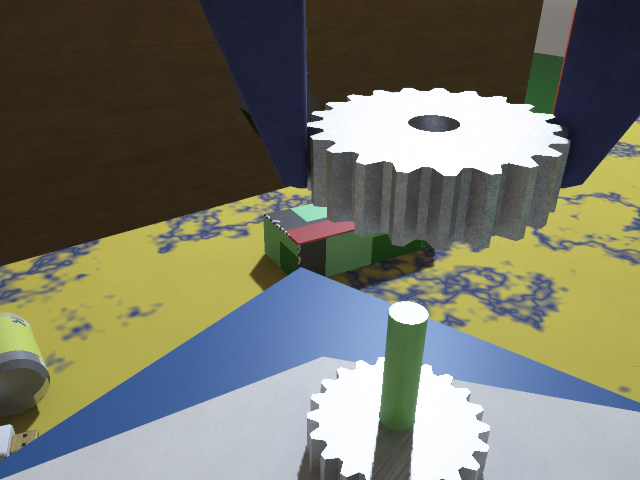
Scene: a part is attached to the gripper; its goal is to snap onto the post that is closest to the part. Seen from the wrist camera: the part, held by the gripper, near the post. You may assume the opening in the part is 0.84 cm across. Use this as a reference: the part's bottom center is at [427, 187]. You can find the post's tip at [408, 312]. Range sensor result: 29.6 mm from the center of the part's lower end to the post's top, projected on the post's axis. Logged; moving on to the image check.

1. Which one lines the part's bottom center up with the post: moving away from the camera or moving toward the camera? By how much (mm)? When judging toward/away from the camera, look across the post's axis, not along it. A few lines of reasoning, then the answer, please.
Bottom at [427, 187], post at [408, 312]
Gap along the axis ≈ 29.6 mm
Pushed straight on, it lands at [411, 326]
Its miss has a component of 13.2 px toward the camera
Scale that way ≈ 2.89 px/mm
Offset = 13.2 / 2.89 = 4.6 mm
=> 4.6 mm away

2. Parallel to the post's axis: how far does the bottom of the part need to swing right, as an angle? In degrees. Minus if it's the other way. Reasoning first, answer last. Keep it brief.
Bottom at [427, 187]
10 mm back along its center line: [433, 131]
If it were straight, that would be at [434, 130]
The difference has a component of 1.0 px left
At about 6.22 px/mm, that's 1.0 / 6.22 = 0.2 mm
Its tail end leans asin(0.2 / 10) = 1° that way, so its bottom points right
=> -1

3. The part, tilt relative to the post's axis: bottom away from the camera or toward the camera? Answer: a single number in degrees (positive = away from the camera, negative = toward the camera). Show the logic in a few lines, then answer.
If it were straight, the part would be seen about 68° from end-on
It's seen about 65° from end-on
Its tail end leans 68 - 65 = 3° toward the camera, so its bottom points away from the camera
=> 3

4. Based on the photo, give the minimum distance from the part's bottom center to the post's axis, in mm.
4.7
